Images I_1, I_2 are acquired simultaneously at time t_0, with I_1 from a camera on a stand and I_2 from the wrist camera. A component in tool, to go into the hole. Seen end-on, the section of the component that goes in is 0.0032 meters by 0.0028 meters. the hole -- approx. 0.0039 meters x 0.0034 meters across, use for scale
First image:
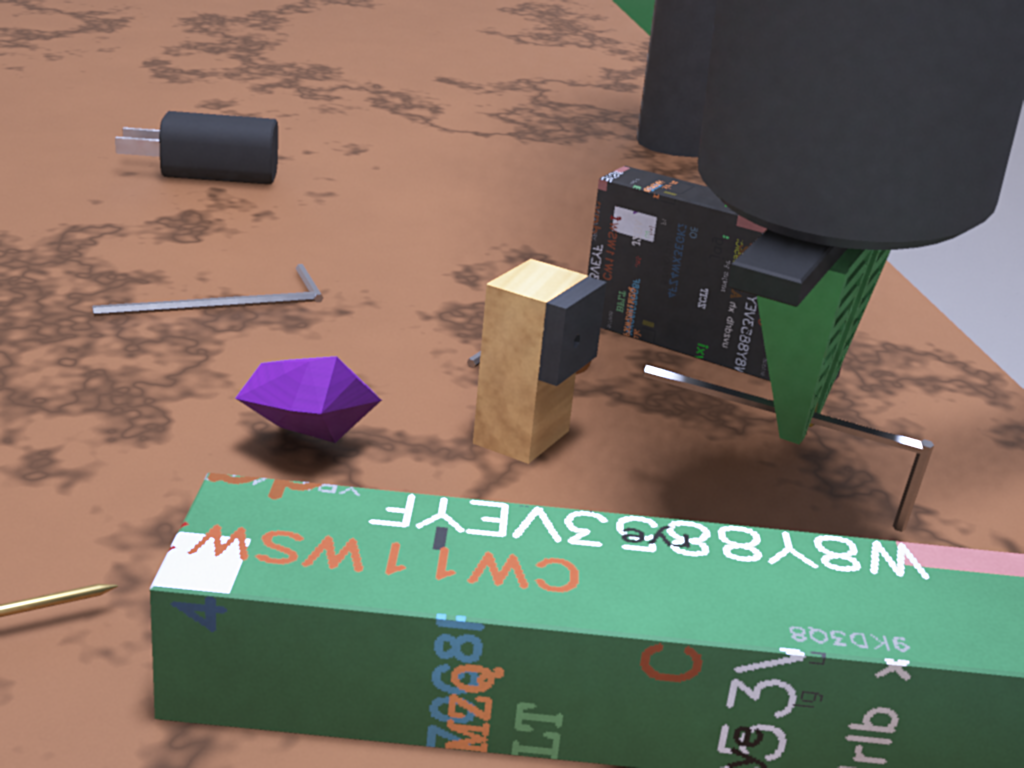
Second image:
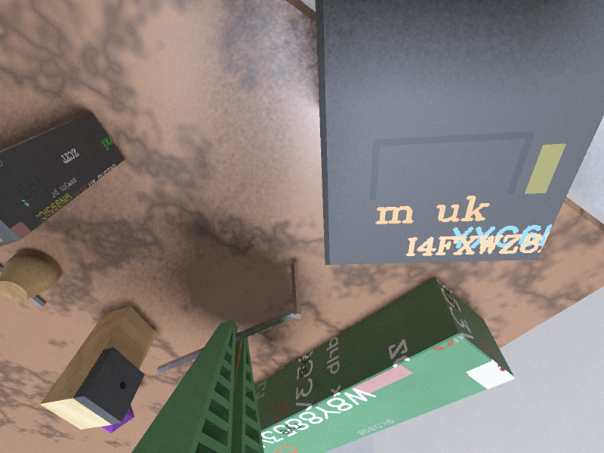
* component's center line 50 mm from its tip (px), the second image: (254, 330)
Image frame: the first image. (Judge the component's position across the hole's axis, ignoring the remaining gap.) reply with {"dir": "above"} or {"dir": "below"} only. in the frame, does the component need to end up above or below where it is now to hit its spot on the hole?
{"dir": "above"}
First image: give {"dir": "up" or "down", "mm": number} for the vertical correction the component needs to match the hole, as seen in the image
{"dir": "up", "mm": 1.9}
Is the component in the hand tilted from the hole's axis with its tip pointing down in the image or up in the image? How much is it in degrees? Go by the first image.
down, 2.1°
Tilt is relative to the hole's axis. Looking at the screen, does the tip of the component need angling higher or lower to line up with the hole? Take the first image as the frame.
Higher
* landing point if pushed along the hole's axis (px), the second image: (124, 376)
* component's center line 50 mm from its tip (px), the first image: (844, 426)
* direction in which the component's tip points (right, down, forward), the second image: [-0.86, 0.43, 0.28]
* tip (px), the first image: (644, 370)
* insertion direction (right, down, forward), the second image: [-0.94, 0.27, 0.23]
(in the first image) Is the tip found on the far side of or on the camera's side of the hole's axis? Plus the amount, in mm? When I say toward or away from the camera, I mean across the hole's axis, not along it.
far side, 2.6 mm
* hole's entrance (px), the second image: (123, 384)
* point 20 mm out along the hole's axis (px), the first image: (648, 363)
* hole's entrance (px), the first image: (576, 341)
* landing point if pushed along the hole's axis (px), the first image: (578, 349)
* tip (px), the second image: (159, 369)
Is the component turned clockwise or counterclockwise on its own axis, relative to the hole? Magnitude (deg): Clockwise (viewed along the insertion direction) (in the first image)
Can't tell exactly from this view: probably between 3.0° clockwise and 31.0° counterclockwise. A closer look or another angle would help.
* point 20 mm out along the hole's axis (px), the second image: (161, 377)
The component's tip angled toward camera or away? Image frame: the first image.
toward
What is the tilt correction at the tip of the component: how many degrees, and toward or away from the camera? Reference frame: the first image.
10.8° away from the camera
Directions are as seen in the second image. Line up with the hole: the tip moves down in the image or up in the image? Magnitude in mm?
down, 3.2 mm
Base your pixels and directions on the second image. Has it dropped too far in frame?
No
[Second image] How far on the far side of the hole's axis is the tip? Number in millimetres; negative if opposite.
0.5
